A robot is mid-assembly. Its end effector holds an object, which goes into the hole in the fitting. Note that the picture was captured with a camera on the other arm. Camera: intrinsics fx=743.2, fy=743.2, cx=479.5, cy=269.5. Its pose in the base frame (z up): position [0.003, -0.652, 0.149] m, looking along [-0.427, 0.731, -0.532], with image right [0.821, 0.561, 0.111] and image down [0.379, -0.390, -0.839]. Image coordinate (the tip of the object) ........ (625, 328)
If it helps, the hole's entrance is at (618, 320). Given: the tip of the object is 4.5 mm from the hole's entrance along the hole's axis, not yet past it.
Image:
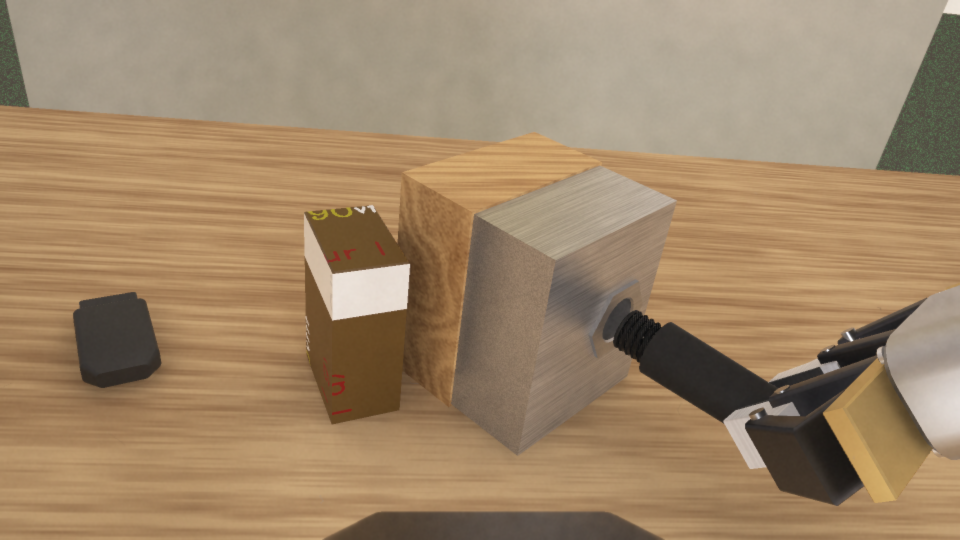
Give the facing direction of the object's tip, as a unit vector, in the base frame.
[-0.99, 0.16, 0.04]
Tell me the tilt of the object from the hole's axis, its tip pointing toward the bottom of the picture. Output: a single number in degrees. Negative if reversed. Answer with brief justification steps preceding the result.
Tip at (625, 328)
30 mm back along its center line: (699, 374)
If it were straight, that would be at (699, 372)
The difference has a component of 1.9 px toward the bottom of the picture
At about 3.01 px/mm, that's 1.9 / 3.01 = 0.6 mm
Its rear end leans asin(0.6 / 30) = 1° that way, so its tip points toward the top of the picture
So: -1
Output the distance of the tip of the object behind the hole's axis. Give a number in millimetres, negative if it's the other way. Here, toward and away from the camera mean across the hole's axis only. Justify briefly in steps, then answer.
Tip at (625, 328), hole at (618, 320)
Gap along the axis ≈ 4.5 mm
Pushed straight in, it lands at (615, 322)
Its miss has a component of 1.5 px toward the viewer
Scale that way ≈ 1.08 px/mm
Offset = 1.5 / 1.08 = 1.4 mm
So: -1.4
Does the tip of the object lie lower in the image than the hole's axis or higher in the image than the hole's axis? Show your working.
Tip at (625, 328), hole at (618, 320)
Gap along the axis ≈ 4.5 mm
Pushed straight in, it lands at (615, 322)
Its miss has a component of 3.2 px toward the bottom of the picture
Scale that way ≈ 2.8 px/mm
Offset = 3.2 / 2.8 = 1.1 mm
So: lower
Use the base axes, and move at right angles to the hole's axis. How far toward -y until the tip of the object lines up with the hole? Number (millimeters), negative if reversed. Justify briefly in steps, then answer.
Move toward the bottom of the picture ≈ -1.2 mm, along [-0.10, -0.60, -0.80]
Move away from the viewer ≈ 1.4 mm, along [0.14, 0.78, -0.60]
y: -1.2 × -0.6 + 1.4 × 0.78 = 1.8 mm
So: -1.8
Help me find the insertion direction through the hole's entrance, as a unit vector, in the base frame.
[-0.98, 0.17, 0.00]
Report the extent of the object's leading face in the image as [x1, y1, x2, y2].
[613, 310, 637, 345]
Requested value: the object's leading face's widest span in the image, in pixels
41 px
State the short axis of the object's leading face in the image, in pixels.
14 px
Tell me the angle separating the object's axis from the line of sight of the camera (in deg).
71 degrees
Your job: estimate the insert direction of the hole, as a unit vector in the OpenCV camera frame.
[-0.71, -0.44, 0.55]
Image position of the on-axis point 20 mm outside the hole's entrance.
(665, 347)
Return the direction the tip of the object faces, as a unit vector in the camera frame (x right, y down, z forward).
[-0.72, -0.47, 0.52]
